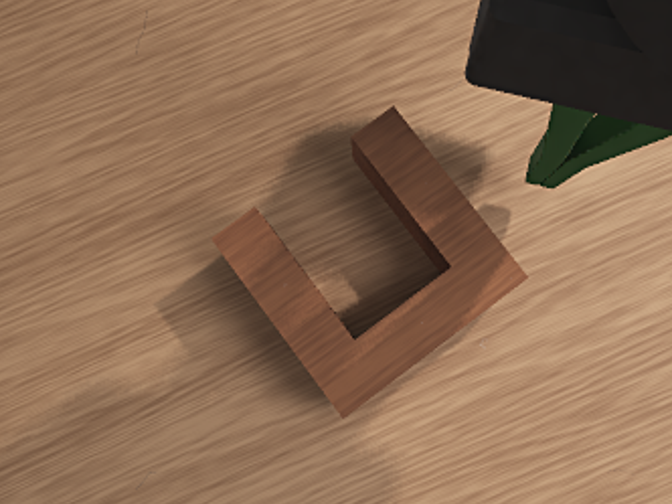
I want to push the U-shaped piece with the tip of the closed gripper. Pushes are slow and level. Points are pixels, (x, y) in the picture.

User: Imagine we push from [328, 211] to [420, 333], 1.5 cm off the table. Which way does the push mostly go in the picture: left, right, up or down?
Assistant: down

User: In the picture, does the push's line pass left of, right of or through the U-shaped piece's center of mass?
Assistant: Through it

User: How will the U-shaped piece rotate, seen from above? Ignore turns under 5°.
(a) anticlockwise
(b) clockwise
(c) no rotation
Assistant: c
